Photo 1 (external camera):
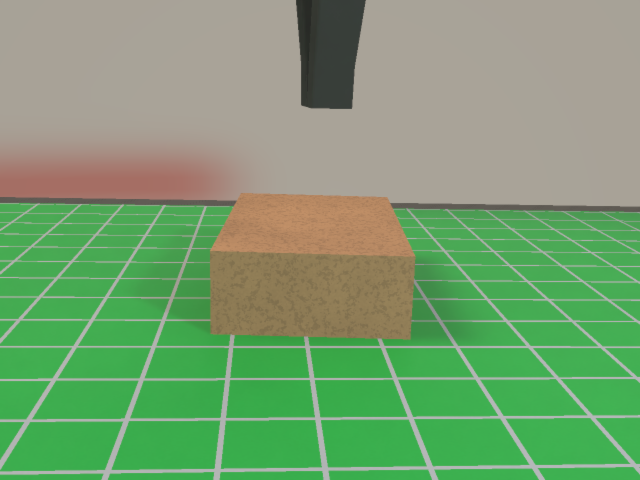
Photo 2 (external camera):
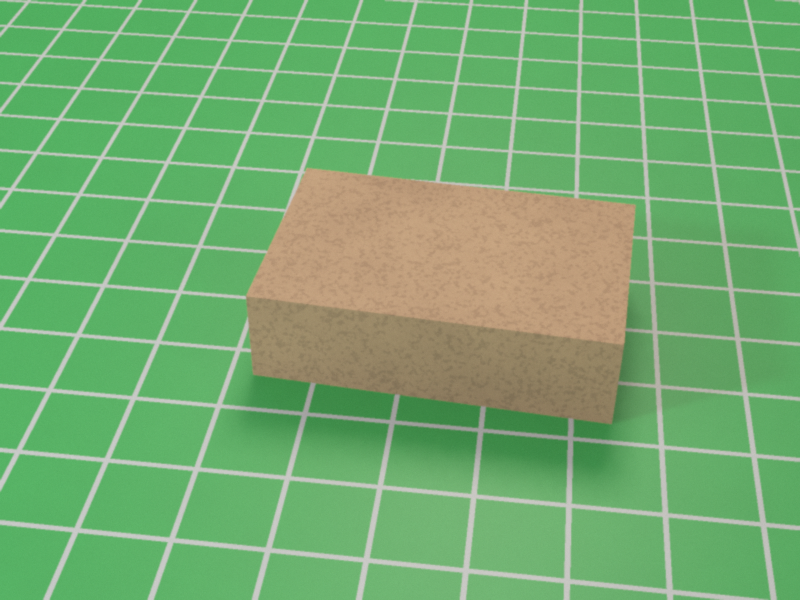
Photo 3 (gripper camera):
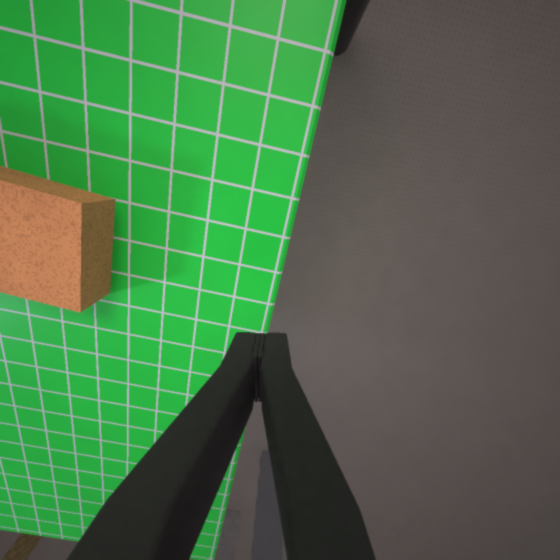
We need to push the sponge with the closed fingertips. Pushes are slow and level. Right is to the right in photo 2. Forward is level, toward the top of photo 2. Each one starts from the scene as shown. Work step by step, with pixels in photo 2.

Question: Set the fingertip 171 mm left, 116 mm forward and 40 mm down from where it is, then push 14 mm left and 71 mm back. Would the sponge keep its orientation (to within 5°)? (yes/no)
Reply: Center of mass: (449, 287)
Path: (377, 126) to (324, 254)
Looking along the push, its line passes 37 mm right of the center of mass.
Pushing on the right turns it counterclockwise.
Answer: no

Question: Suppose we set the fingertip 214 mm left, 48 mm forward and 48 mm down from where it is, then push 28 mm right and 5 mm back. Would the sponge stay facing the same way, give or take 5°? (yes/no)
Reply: Center of mass: (449, 287)
Path: (226, 269) to (321, 281)
Looking along the push, its line passes 1 mm left of the center of mass.
That leaves almost no lever to turn it.
Answer: yes
